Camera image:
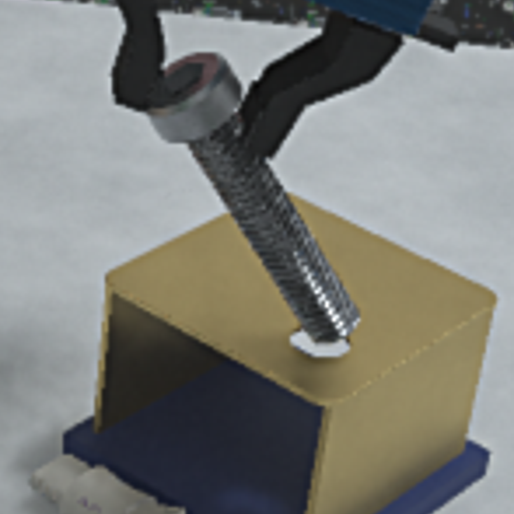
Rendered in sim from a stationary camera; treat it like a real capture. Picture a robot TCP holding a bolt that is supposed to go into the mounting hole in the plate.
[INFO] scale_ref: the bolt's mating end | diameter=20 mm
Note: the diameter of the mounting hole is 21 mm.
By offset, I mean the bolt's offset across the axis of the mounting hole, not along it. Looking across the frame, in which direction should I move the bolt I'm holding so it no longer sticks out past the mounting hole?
To the left.

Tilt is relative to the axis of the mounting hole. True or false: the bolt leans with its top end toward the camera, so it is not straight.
True

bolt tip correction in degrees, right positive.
-32.2
